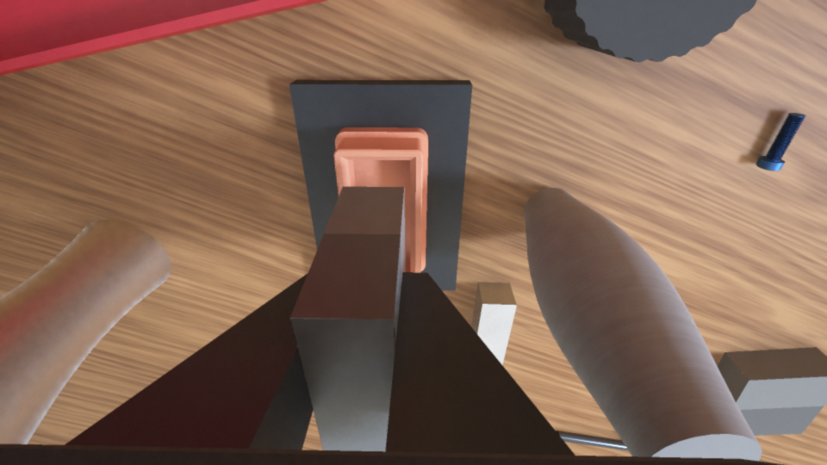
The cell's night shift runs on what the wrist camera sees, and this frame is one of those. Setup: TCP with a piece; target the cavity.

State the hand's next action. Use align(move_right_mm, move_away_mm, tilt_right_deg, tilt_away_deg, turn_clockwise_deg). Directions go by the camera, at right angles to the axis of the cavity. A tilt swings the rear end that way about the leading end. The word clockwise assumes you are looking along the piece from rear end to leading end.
align(0.0, 0.1, 0, 0, 0)

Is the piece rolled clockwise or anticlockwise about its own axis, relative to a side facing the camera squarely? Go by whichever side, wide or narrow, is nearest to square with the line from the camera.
Anticlockwise
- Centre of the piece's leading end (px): (377, 251)
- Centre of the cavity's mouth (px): (381, 226)
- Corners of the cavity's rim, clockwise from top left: (346, 162), (410, 162), (410, 280), (358, 279)
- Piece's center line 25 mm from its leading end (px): (369, 304)
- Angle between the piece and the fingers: 8.5 degrees
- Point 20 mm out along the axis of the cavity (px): (376, 259)
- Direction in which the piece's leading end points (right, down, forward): [0.02, -0.54, 0.84]
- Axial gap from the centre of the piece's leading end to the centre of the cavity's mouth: 16.0 mm
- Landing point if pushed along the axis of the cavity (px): (381, 226)
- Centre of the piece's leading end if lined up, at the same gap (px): (377, 252)
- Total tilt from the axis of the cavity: 0.2 degrees
